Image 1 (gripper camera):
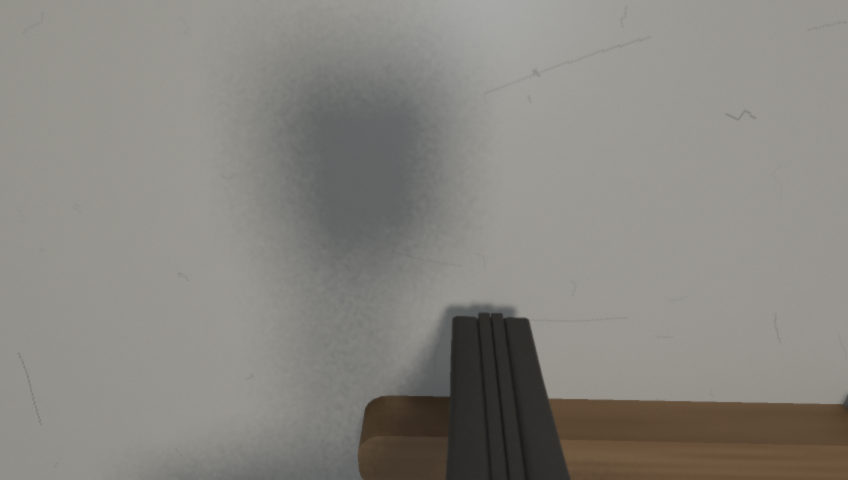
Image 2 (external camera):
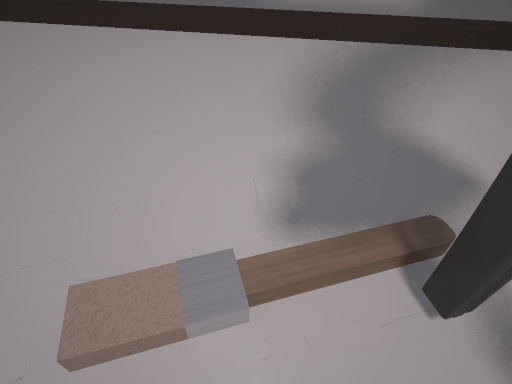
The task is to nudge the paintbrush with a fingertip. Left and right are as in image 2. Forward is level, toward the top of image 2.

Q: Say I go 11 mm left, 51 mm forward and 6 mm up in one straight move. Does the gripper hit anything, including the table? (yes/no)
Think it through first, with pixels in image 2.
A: Path of the gripper's tip: [444, 300] to [387, 205]
Height above the table: 8 mm to 13 mm
After 16 mm, a finger hits the paintbrush at [404, 253].
Answer: yes
